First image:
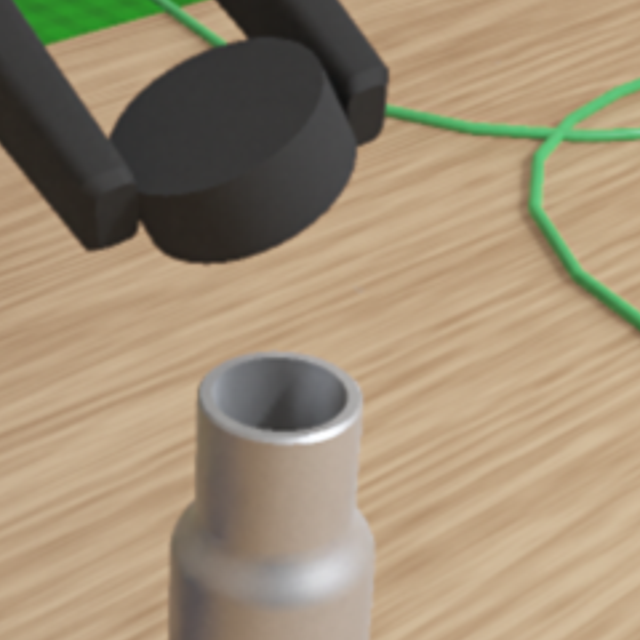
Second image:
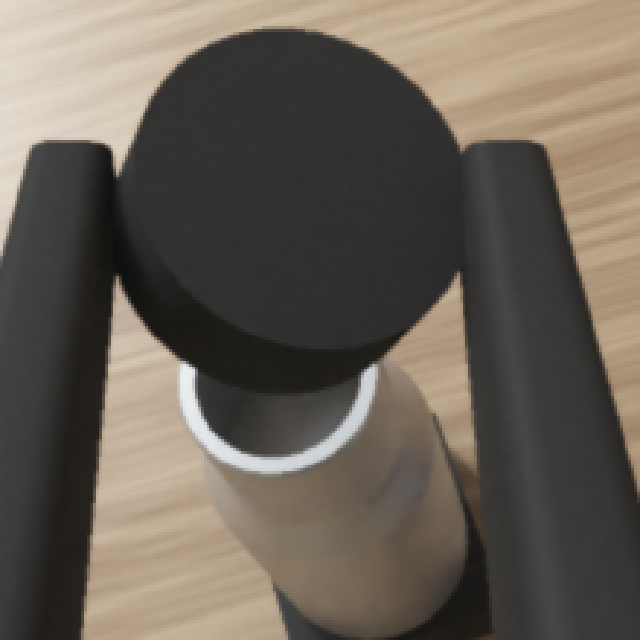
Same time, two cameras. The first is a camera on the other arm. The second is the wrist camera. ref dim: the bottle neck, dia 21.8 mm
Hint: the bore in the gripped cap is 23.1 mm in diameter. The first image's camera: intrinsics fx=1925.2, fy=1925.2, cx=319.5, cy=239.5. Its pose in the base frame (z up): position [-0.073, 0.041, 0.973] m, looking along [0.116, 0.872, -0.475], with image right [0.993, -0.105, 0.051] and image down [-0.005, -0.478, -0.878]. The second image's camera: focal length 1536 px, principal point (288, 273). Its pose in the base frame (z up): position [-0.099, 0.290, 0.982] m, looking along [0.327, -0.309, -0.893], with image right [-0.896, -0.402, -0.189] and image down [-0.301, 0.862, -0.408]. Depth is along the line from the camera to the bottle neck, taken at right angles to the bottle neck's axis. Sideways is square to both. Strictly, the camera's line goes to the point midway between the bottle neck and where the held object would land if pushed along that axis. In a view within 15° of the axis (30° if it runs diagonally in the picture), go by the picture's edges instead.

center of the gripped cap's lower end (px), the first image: (250, 184)
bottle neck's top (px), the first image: (280, 393)
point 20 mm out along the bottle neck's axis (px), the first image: (286, 259)
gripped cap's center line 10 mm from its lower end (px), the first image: (218, 123)
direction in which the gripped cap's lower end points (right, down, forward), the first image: [0.36, 0.71, 0.61]
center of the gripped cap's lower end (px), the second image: (269, 239)
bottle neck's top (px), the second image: (277, 376)
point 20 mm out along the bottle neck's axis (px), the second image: (234, 300)
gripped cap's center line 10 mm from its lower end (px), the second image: (302, 190)
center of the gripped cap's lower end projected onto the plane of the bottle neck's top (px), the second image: (330, 371)
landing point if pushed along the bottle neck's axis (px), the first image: (242, 404)
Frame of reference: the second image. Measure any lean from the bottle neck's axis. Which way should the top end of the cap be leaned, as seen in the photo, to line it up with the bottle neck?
Left
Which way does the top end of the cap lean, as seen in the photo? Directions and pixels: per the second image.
Right
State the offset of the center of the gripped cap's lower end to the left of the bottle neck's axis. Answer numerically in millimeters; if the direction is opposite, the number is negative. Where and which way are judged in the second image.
-5.2
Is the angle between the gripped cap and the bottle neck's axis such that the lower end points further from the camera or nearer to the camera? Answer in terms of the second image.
further
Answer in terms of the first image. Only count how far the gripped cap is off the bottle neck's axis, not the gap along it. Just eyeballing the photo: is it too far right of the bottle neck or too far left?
It's too far left.
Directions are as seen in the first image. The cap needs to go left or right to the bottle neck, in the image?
Right
